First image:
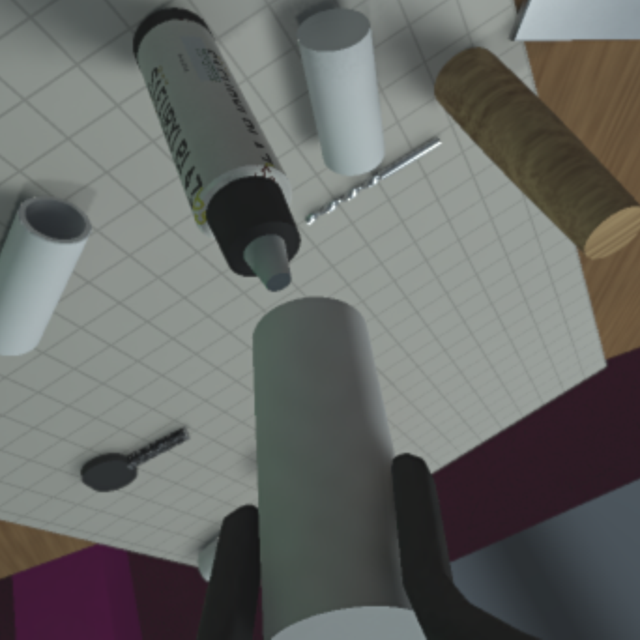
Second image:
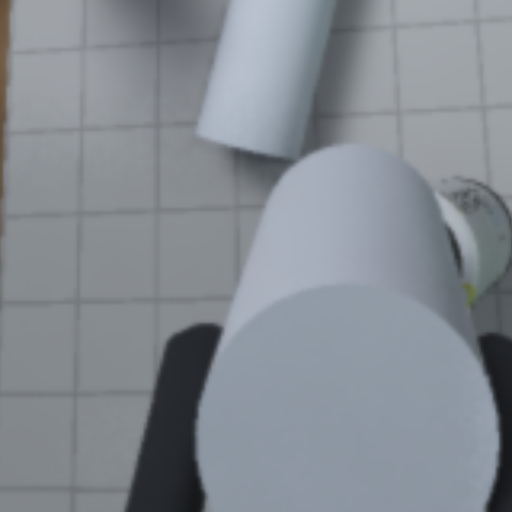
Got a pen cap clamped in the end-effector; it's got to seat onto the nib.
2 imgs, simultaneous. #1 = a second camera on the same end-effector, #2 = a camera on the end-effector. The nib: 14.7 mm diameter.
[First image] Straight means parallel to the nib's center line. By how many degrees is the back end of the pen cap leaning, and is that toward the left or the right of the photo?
13.2°, toward the left.
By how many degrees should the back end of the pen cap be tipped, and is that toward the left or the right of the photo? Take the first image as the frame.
13.2°, toward the right.
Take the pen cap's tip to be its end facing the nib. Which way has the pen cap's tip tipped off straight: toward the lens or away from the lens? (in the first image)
Away from the lens, by 10.2°.
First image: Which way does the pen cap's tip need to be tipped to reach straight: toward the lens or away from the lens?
Toward the lens, by 10.2°.
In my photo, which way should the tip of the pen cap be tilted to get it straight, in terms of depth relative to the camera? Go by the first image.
Toward the camera
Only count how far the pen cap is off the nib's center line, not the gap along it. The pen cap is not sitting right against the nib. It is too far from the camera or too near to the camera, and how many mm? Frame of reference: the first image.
Too far from the camera, by 4.4 mm.
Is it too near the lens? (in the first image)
No
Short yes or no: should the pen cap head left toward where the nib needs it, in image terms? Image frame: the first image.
Yes
